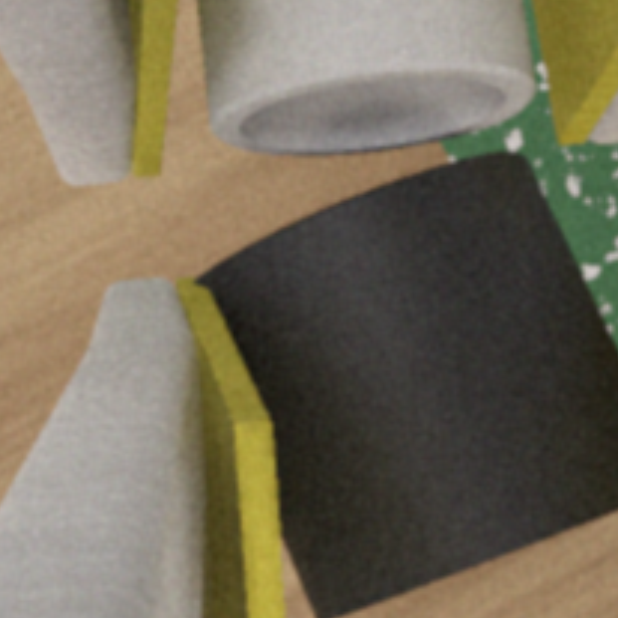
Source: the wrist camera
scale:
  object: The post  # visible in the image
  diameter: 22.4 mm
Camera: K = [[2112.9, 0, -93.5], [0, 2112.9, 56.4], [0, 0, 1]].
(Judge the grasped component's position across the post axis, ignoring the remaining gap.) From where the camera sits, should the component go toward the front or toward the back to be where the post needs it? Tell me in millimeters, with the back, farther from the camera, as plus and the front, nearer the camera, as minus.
-14.4 mm
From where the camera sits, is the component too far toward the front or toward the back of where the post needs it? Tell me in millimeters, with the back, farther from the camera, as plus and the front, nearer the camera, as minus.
+14.4 mm
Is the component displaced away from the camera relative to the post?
Yes
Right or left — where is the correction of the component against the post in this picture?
Right
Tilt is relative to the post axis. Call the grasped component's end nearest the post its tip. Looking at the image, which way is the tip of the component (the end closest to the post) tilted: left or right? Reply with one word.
left
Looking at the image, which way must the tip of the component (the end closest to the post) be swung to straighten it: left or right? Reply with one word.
right
